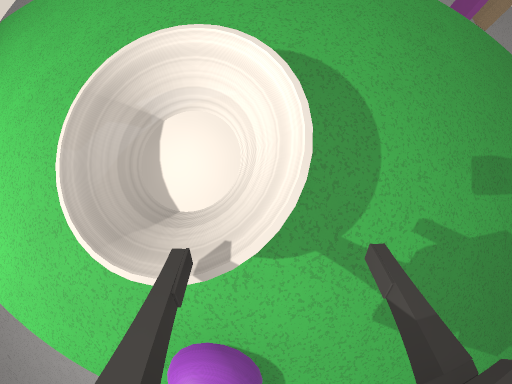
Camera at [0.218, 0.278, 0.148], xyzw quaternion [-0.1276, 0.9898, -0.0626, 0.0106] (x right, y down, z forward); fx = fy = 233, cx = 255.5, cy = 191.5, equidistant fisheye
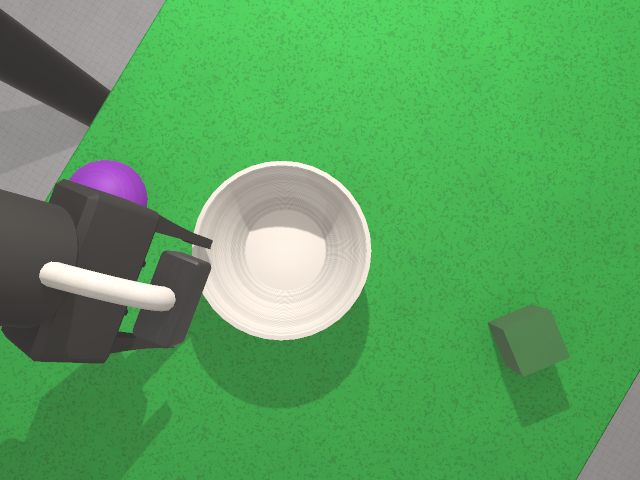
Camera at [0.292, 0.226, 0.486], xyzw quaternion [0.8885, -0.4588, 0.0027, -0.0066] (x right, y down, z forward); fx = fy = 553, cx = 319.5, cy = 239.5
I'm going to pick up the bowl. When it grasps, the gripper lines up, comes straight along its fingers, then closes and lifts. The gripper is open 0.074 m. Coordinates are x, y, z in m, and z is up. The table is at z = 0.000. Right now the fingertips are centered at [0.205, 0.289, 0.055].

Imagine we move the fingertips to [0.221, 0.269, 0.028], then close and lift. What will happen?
It swings in the fingers, since they grip too far from its center of mass.

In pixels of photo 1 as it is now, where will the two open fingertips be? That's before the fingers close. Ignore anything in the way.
[186, 203] and [325, 202]

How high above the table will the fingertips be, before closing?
0.028 m
